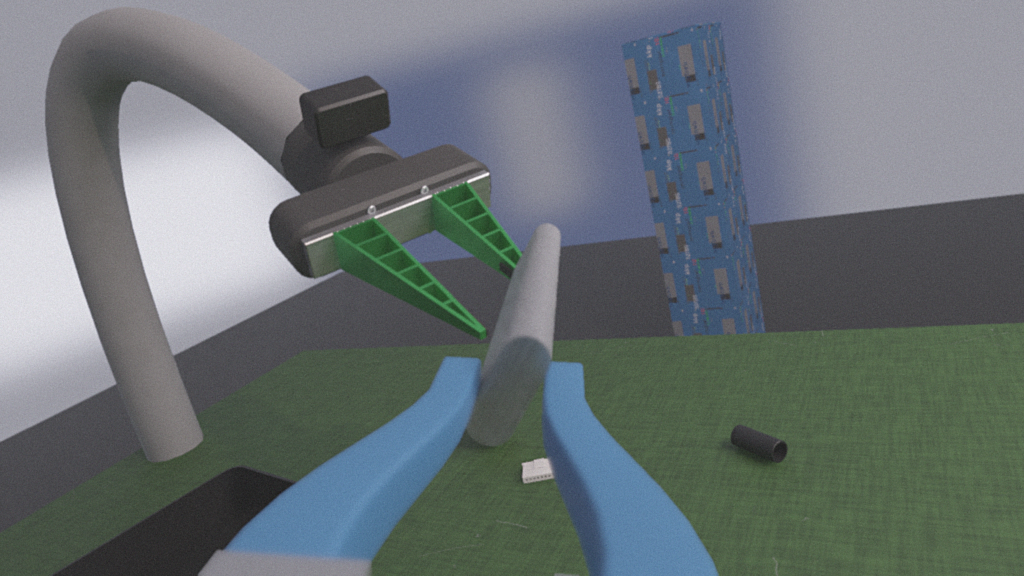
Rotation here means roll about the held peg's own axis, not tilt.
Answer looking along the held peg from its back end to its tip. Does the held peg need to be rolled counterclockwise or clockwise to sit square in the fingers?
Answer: Counterclockwise
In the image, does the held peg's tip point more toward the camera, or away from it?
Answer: Away
